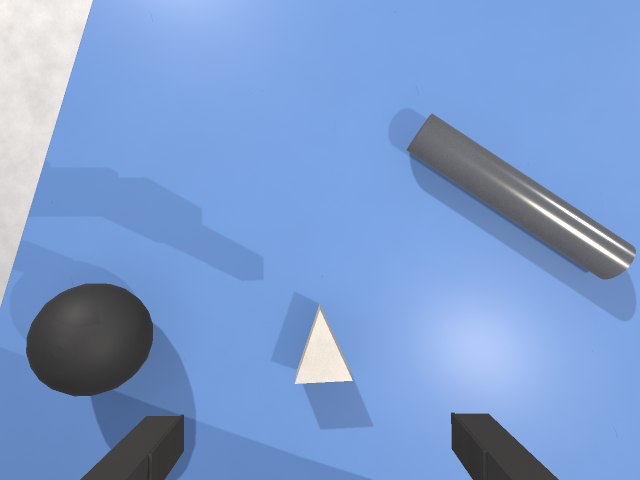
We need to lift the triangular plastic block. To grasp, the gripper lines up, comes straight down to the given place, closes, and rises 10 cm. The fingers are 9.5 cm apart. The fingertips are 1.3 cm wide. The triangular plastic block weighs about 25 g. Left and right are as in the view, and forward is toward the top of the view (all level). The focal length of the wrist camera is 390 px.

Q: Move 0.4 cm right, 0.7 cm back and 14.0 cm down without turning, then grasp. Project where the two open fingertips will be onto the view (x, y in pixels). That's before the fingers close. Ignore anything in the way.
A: (256, 351) and (389, 350)

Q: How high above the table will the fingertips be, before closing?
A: 1.0 cm

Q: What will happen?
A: It's held firmly, and lifts cleanly.

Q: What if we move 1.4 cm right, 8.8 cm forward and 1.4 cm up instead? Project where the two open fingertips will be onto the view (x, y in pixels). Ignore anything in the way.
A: (215, 179) and (505, 178)

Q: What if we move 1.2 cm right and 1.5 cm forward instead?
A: (218, 388) and (484, 386)

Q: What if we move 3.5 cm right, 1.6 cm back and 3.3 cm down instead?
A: (290, 433) and (505, 431)

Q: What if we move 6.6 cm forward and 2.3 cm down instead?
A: (204, 248) and (431, 247)

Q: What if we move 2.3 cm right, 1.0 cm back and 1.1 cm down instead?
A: (254, 446) and (502, 444)

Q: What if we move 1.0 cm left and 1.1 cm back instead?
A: (156, 463) and (424, 460)

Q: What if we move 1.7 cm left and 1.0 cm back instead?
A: (134, 462) and (402, 459)
